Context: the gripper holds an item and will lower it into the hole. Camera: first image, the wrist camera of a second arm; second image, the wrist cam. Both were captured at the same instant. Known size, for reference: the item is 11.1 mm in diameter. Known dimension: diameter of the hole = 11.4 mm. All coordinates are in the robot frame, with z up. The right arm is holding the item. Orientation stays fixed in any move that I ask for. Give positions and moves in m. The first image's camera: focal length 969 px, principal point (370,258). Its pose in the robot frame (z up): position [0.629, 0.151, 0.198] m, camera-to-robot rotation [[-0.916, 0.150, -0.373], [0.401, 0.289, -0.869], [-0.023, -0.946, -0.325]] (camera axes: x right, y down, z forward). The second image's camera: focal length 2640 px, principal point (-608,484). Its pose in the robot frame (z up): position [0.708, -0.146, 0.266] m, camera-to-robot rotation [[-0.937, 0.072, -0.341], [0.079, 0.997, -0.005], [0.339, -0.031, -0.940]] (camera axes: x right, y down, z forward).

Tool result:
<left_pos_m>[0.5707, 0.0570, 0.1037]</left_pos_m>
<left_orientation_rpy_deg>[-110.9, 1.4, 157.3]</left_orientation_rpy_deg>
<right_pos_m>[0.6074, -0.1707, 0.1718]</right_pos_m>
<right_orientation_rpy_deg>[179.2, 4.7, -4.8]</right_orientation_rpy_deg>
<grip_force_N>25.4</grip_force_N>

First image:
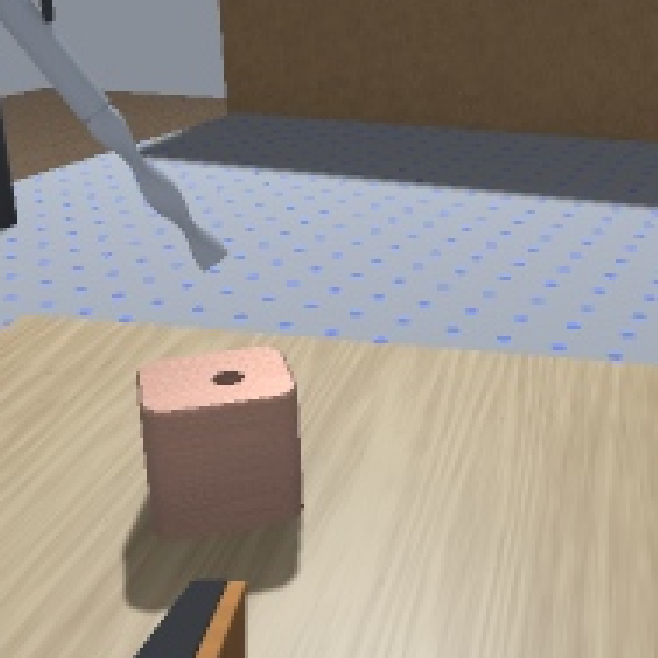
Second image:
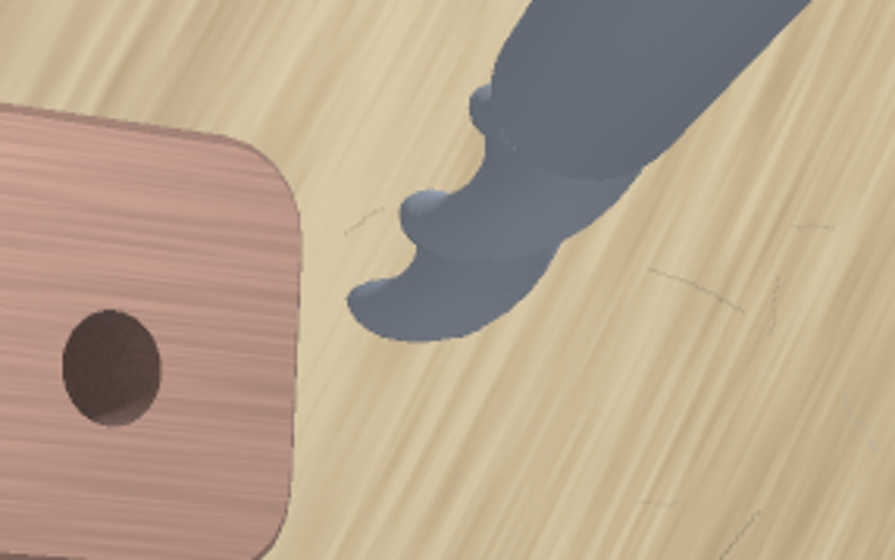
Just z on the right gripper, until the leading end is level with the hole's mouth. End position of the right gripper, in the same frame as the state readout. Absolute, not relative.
[0.6074, -0.1707, 0.1291]

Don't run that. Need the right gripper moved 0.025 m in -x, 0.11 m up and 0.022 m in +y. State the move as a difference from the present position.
[-0.0250, 0.0220, 0.1100]

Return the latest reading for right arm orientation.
[179.2, 4.7, -4.8]
